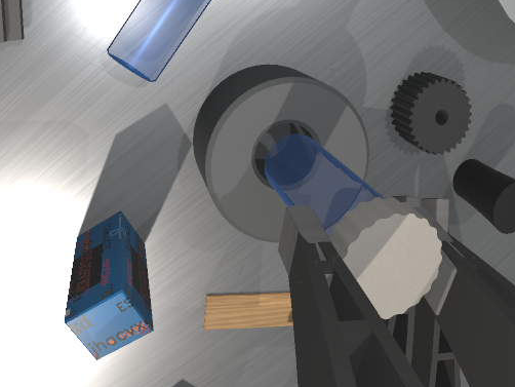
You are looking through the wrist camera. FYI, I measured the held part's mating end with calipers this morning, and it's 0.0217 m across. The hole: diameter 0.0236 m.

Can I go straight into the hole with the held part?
Yes. It's lined up and straight, so guide it straight in.
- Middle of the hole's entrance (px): [287, 156]
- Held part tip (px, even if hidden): [293, 163]
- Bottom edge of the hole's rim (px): [284, 186]
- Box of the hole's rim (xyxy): [256, 124, 317, 186]
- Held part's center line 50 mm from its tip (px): [348, 221]
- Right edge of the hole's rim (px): [317, 156]
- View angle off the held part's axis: 25°
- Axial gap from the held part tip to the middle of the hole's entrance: 7.4 mm
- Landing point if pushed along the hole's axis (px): [287, 157]
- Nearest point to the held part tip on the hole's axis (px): [293, 162]
